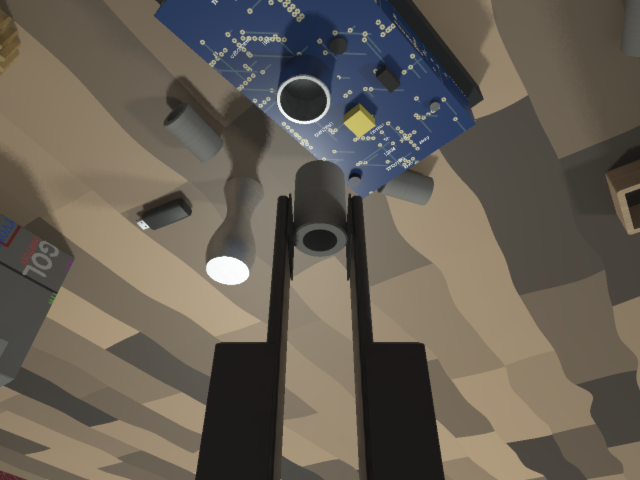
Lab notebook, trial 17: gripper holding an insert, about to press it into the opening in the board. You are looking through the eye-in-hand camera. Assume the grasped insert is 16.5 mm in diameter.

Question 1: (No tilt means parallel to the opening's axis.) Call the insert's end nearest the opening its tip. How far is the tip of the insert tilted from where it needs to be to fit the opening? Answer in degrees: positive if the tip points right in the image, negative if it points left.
-2°
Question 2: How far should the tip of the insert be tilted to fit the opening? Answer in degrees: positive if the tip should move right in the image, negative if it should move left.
+2°
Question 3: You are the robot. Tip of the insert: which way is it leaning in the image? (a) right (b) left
b
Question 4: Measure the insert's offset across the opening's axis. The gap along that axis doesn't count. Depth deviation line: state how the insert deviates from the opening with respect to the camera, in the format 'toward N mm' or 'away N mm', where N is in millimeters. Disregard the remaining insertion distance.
away 2.8 mm
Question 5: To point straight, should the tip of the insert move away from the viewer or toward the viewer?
away
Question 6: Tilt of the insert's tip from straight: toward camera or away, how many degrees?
Toward, 4°
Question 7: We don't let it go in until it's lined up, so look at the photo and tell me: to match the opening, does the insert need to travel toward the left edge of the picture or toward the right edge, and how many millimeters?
Toward the left edge, 7.9 mm
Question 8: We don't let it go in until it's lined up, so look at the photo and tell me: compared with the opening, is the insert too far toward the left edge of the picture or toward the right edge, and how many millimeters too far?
Toward the right edge, 7.9 mm
